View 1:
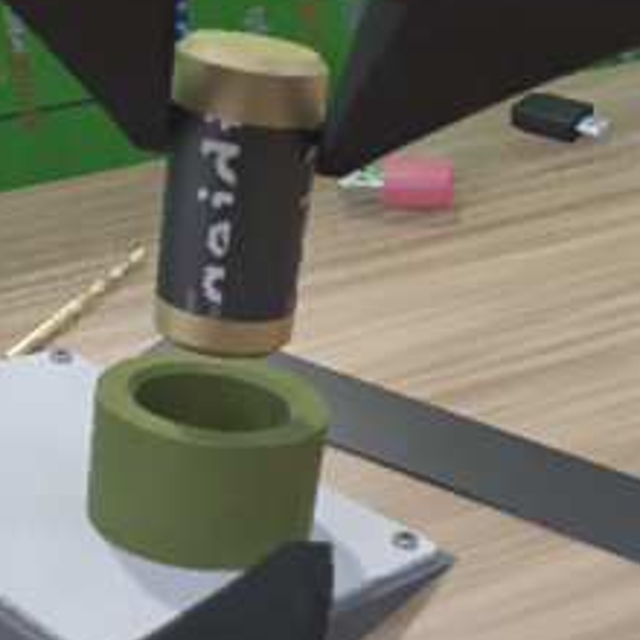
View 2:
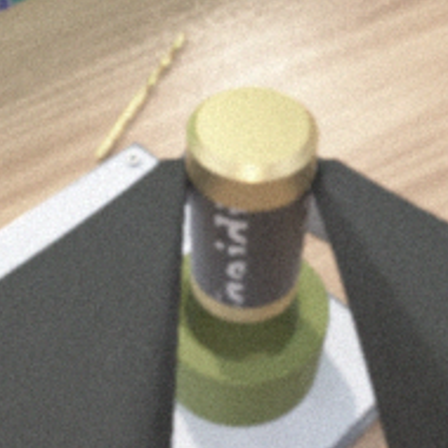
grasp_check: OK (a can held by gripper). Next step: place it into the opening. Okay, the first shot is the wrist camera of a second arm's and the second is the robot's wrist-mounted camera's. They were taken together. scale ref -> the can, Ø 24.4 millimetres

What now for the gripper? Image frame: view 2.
It's lined up and straight, so push it straight in.
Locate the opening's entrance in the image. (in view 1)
(214, 395)
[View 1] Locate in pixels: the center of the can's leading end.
(221, 337)
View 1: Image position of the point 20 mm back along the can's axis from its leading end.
(234, 226)
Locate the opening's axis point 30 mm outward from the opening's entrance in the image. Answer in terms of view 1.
(233, 232)
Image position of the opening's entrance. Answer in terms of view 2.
(242, 305)
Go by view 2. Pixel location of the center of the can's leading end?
(244, 281)
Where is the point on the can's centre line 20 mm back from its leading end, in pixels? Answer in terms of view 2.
(247, 226)
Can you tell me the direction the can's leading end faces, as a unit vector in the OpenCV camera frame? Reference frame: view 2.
[0.02, 0.68, 0.73]
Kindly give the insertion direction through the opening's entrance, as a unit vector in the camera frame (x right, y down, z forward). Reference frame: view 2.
[0.02, 0.68, 0.73]
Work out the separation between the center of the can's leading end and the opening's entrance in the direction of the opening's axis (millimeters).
11.3
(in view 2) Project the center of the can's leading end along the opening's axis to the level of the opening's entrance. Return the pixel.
(243, 308)
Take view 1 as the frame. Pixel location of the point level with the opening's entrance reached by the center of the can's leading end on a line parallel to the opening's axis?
(214, 397)
